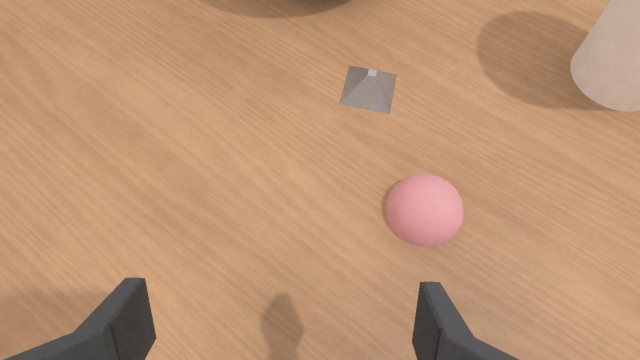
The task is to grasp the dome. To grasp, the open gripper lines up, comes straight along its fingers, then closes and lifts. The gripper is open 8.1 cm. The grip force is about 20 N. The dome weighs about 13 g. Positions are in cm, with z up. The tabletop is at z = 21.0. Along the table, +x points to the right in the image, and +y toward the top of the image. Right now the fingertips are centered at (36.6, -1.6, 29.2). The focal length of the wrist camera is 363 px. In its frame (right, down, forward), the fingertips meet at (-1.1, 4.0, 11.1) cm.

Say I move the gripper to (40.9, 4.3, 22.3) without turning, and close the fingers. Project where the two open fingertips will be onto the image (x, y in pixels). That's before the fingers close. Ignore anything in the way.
(302, 205) and (450, 207)

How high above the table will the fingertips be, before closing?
1.3 cm

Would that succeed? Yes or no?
No

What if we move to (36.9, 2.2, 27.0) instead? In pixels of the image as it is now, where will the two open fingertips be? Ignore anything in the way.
(198, 214) and (399, 217)

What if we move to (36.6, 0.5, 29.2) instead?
(162, 242) and (409, 246)

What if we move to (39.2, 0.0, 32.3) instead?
(218, 229) and (544, 234)
